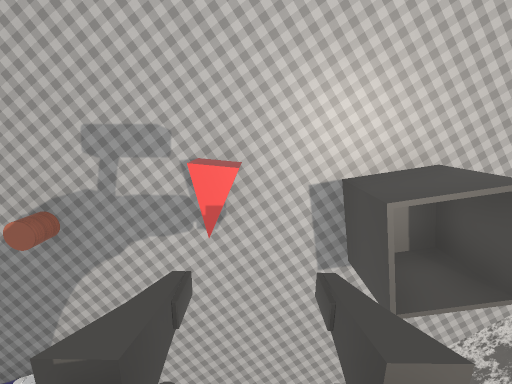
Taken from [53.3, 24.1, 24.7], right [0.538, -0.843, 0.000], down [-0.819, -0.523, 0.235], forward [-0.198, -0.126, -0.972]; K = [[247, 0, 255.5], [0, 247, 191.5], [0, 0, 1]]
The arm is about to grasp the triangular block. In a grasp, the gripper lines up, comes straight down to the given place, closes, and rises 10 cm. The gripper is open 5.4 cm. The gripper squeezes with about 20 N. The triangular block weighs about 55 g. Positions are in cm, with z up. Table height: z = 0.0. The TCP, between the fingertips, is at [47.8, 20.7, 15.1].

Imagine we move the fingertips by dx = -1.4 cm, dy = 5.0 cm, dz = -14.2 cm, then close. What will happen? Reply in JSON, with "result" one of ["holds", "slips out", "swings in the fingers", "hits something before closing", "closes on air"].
{"result": "hits something before closing"}

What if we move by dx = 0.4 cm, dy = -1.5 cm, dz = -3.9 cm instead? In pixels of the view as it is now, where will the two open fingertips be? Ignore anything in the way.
[233, 250] and [324, 251]

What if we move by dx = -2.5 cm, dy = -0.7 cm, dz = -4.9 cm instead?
[201, 271] and [284, 272]

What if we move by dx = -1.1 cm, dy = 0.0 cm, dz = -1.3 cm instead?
[187, 283] and [296, 285]

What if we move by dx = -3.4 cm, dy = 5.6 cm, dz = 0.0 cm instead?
[42, 280] and [165, 281]

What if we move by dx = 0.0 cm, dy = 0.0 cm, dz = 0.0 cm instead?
[191, 282] and [314, 283]

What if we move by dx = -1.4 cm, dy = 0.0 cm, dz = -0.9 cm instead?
[182, 293] and [293, 294]

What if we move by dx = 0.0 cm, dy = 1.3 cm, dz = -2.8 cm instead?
[184, 239] and [283, 241]

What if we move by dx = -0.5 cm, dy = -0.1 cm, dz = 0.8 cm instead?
[183, 304] and [314, 306]
